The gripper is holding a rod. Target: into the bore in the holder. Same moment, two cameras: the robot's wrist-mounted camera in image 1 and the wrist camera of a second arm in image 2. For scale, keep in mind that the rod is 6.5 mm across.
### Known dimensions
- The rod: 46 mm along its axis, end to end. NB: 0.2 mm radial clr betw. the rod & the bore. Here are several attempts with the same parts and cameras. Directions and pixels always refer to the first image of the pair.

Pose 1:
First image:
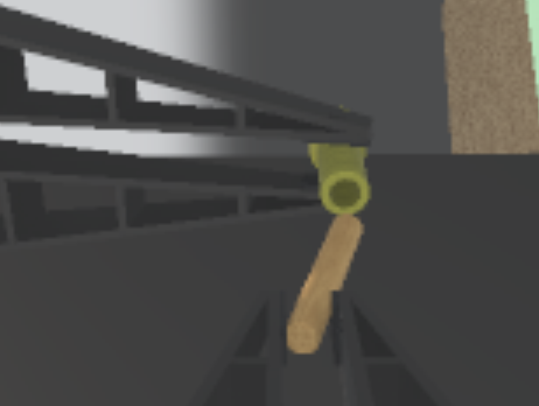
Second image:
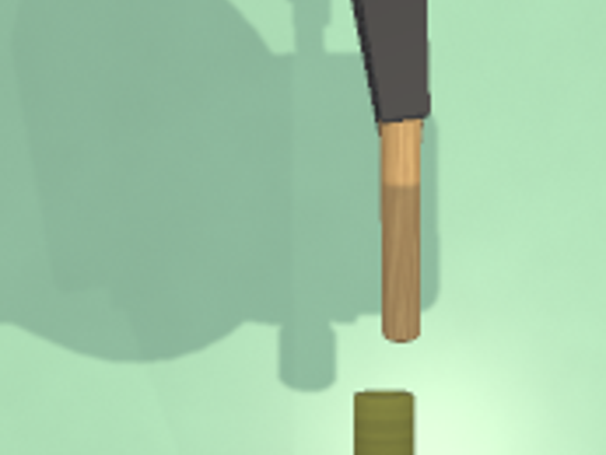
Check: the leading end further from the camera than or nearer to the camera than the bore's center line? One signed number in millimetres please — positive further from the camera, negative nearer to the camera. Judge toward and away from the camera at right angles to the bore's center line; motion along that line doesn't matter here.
3.0

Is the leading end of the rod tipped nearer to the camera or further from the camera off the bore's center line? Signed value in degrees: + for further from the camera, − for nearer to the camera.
4

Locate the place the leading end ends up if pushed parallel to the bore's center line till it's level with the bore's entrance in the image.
(344, 206)

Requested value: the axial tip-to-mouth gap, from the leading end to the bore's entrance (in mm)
9.5

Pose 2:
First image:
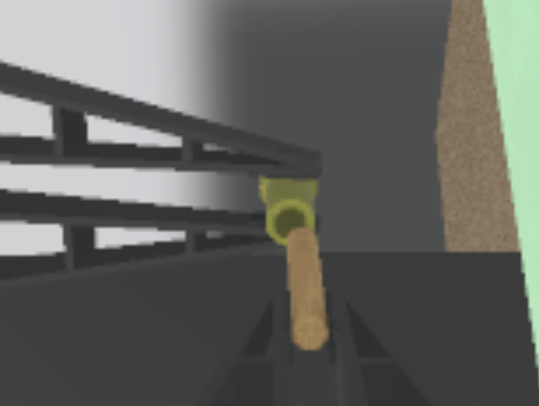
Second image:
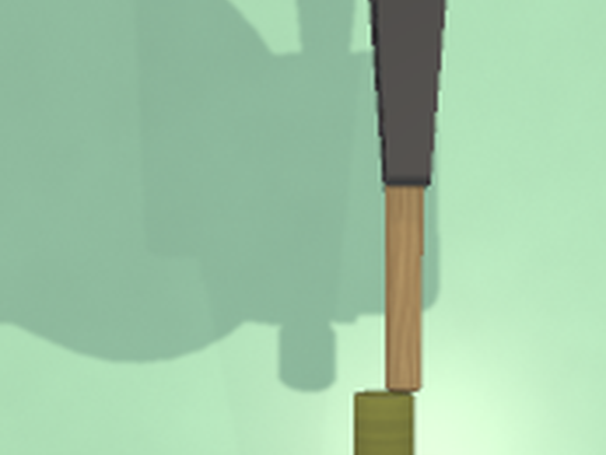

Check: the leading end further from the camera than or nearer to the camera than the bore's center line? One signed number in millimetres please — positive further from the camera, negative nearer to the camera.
3.8

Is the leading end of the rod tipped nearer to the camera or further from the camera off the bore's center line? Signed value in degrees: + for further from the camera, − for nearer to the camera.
0

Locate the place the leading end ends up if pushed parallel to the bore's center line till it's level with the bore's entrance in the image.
(301, 239)

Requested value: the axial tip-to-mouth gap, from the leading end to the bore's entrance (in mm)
0.1
